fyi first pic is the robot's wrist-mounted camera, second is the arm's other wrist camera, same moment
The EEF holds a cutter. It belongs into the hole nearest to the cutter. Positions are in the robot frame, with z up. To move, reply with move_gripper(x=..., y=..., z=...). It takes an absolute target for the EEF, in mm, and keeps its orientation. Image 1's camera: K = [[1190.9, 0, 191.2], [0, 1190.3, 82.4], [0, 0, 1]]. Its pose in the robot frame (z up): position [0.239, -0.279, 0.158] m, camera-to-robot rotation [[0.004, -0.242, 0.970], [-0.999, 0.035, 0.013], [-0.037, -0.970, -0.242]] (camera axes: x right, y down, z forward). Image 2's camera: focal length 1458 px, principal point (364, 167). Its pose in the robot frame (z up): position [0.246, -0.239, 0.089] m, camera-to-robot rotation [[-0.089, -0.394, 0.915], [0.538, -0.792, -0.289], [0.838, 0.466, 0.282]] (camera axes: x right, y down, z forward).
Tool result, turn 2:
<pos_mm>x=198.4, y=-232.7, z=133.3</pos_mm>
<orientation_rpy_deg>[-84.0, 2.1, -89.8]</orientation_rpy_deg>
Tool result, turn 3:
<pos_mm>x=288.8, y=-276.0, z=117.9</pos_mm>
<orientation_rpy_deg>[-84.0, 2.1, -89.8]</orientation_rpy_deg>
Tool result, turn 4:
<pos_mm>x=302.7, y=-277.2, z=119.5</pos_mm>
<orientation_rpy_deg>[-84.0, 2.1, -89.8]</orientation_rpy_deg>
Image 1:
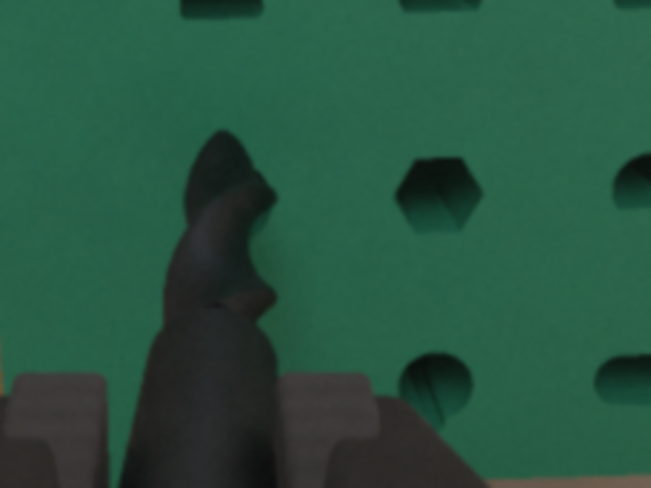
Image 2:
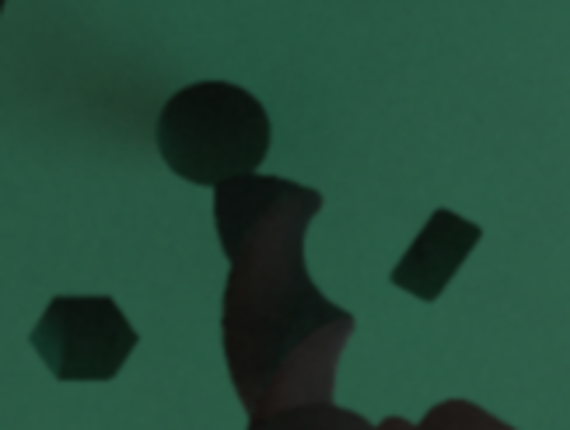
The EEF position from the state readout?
x=302.7, y=-277.2, z=119.5

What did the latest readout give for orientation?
[-84.0, 2.1, -89.8]

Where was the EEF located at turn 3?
x=288.8, y=-276.0, z=117.9

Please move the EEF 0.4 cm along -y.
move_gripper(x=302.7, y=-281.2, z=119.5)

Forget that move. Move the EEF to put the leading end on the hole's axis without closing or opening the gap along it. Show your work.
Now at x=302.7, y=-277.2, z=119.5
Move by x=0.0, y=0.8, z=-5.7
x: 302.7 + 0.0 = 302.7
y: -277.2 + 0.8 = -276.4
z: 119.5 - 5.7 = 113.8
=> move_gripper(x=302.7, y=-276.4, z=113.8)
